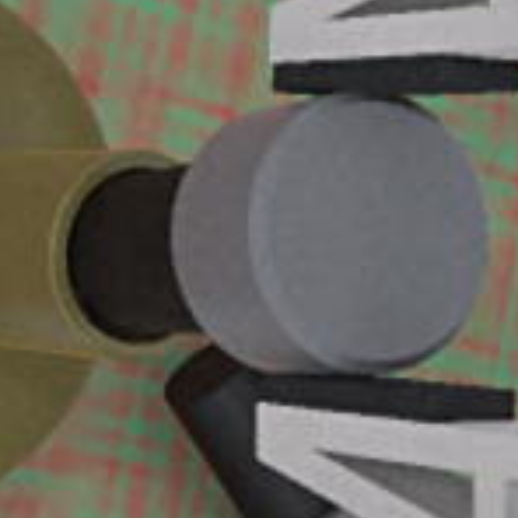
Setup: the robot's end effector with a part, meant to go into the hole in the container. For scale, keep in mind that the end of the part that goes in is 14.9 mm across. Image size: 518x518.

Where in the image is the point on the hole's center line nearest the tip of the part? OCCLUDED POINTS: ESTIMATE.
(148, 256)
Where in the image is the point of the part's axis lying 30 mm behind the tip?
(324, 236)
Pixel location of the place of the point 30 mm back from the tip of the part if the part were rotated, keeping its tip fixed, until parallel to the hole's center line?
(364, 263)
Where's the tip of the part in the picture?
(146, 253)
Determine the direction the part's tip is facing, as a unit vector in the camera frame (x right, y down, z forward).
[-0.47, 0.06, 0.88]
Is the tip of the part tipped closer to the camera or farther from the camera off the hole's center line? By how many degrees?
Farther, 7°
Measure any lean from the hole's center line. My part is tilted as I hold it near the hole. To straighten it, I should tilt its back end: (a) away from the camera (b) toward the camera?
a
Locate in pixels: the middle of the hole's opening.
(141, 255)
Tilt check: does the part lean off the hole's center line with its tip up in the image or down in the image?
Down
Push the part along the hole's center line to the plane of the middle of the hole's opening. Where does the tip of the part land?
(139, 253)
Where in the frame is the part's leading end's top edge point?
(148, 175)
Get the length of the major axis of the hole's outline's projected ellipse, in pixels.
179 px
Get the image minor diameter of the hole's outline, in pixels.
148 px
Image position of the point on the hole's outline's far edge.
(214, 259)
